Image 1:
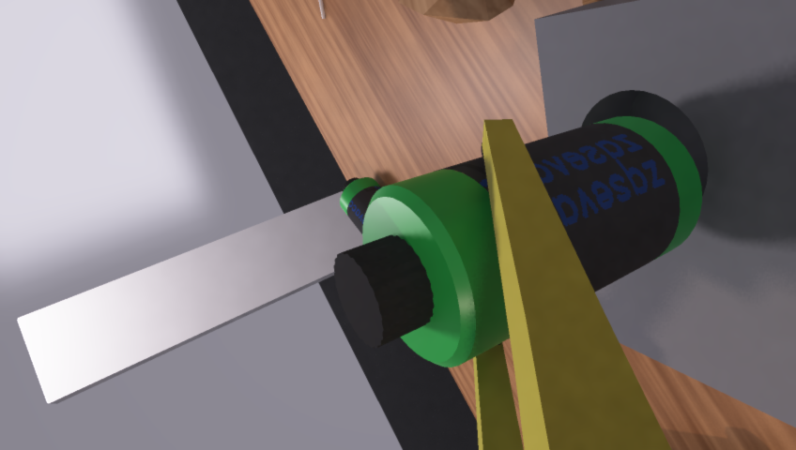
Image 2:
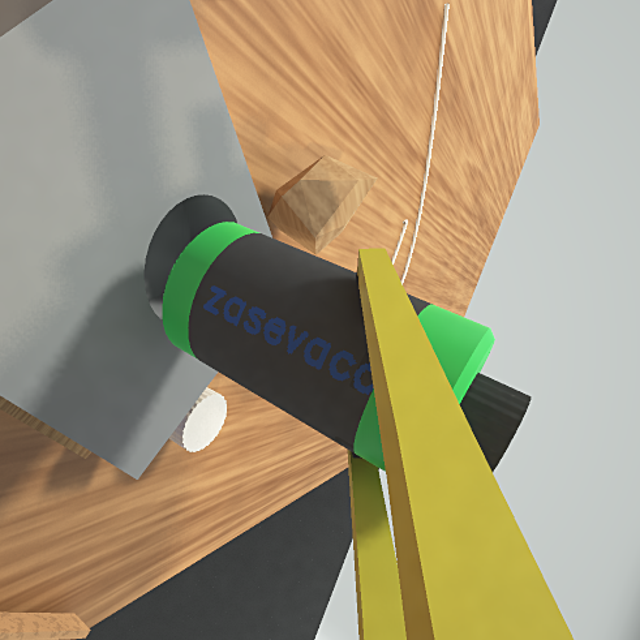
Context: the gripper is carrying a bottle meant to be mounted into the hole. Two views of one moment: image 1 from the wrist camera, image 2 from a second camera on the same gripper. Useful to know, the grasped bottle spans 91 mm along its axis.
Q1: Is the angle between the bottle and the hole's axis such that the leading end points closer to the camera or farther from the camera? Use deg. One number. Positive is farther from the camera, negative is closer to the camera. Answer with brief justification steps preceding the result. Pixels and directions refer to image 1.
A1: If it were straight, the bottle would be seen about 42° from end-on
It's seen about 38° from end-on
Its back end leans 42 - 38 = 4° closer to the camera, so its leading end points farther from the camera
Answer: 4
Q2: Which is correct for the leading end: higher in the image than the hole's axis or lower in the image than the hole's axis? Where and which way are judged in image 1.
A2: lower
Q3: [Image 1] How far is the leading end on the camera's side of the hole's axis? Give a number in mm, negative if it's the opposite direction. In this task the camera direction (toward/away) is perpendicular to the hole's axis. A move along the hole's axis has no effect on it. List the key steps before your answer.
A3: Image 1: leading end at [631, 186], hole at [635, 161]
Image 2: leading end at [208, 286], hole at [197, 263]
Let g be the gap along the axis, d the offset away from image 1's camera, and s the offset downward in image 1
s ≈ 6.3 mm
In image 1 it looks 4.1 mm out along the axis: 0.65 g + 0.76 d - 0.02 s = 4.1
In image 2 it looks 5.4 mm across the axis (down is positive): -1.0 d + 0.02 s = 5.4
Solving: g = 12.7 mm, d = -5.3 mm
Answer: 5.3
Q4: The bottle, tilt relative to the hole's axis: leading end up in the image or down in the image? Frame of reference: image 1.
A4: down
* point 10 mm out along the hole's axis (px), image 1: [614, 171]
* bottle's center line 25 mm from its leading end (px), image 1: [573, 210]
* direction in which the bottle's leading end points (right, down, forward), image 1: [0.84, -0.29, 0.46]
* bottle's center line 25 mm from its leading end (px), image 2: [274, 319]
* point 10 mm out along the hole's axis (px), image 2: [220, 272]
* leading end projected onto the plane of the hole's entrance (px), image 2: [180, 275]
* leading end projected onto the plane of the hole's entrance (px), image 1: [659, 172]
